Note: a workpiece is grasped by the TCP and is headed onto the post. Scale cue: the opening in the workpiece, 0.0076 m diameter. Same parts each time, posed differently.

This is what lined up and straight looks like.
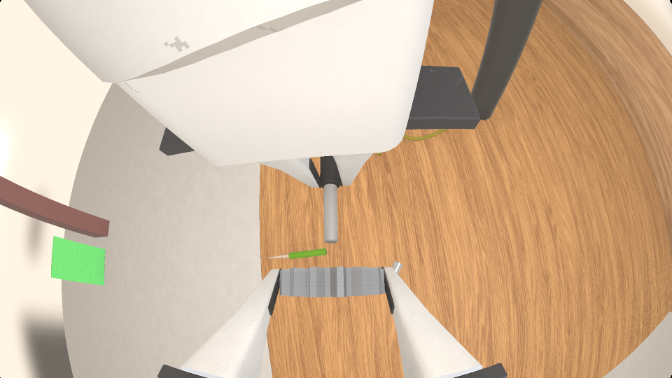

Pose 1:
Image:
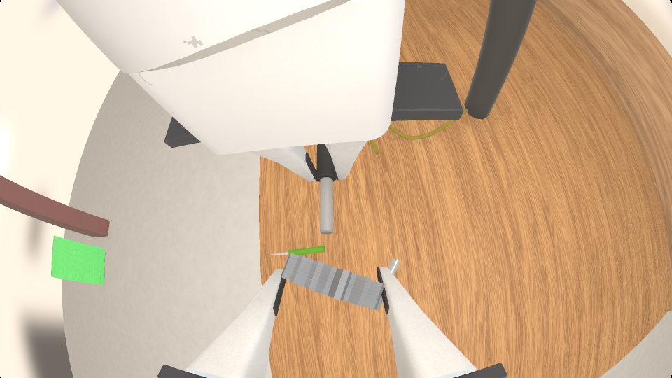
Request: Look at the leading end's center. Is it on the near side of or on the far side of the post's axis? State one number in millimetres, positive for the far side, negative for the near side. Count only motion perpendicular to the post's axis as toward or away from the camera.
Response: -3.2
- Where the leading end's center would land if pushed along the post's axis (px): (336, 231)
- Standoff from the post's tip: 20.5 mm

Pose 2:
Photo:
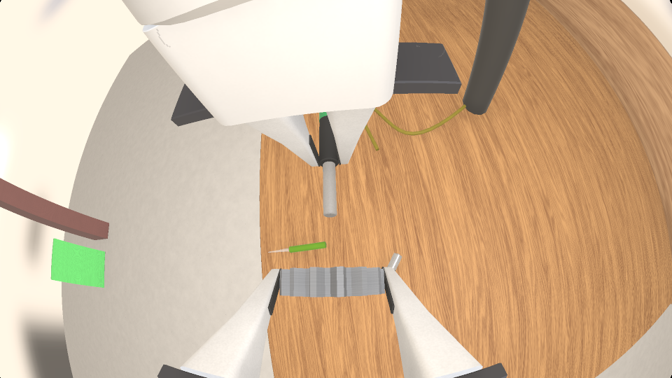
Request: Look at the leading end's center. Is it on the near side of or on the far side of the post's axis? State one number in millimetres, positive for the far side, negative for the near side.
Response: 0.1
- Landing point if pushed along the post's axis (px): (330, 215)
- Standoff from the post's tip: 29.1 mm

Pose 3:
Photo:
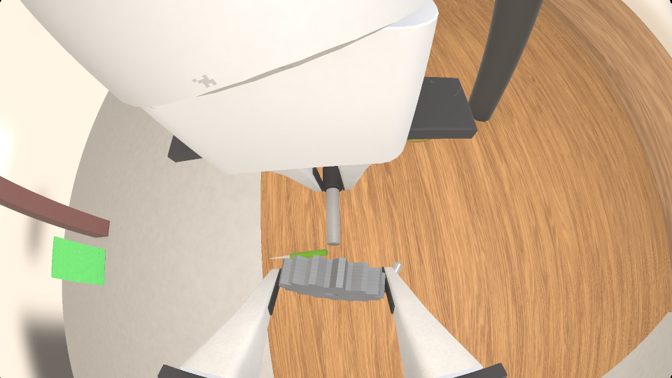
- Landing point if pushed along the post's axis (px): (332, 242)
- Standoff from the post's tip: 14.1 mm

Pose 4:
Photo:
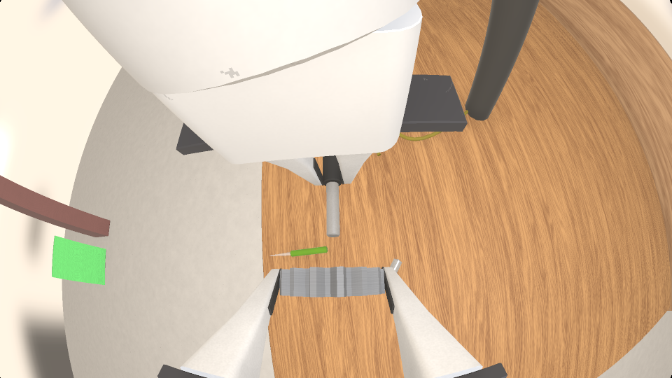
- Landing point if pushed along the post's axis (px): (331, 232)
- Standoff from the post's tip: 19.8 mm

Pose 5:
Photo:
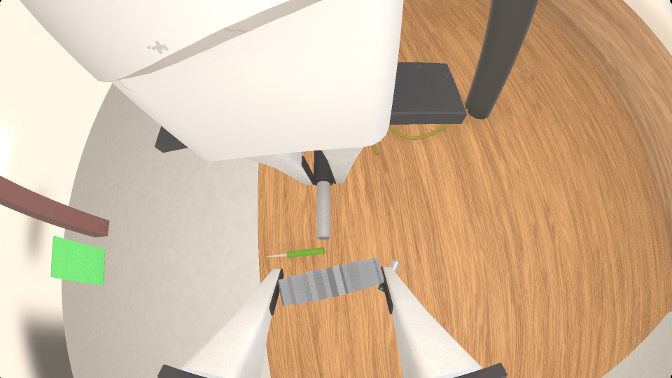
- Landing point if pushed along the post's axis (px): (327, 238)
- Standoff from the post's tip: 17.0 mm

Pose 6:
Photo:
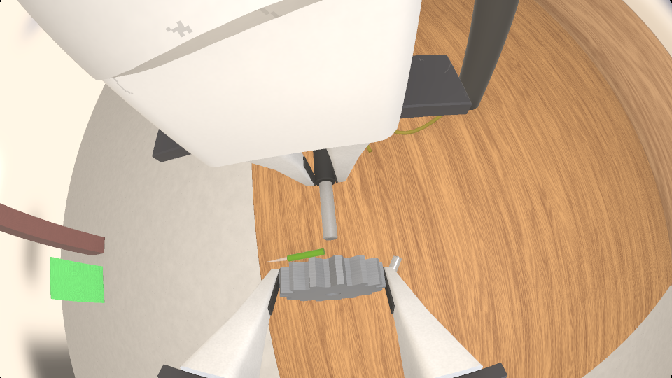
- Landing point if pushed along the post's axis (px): (327, 239)
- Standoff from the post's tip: 15.7 mm

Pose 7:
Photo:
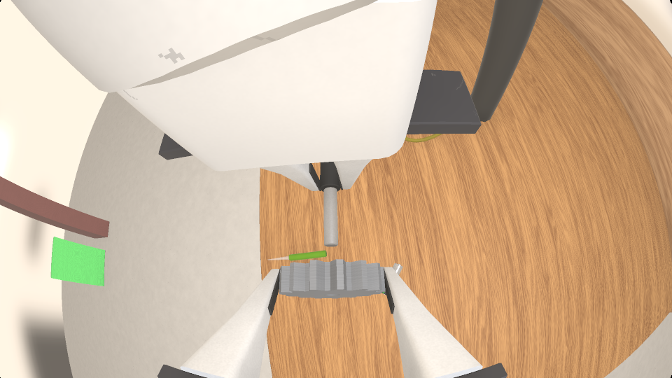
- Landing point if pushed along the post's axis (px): (331, 245)
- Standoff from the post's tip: 12.8 mm
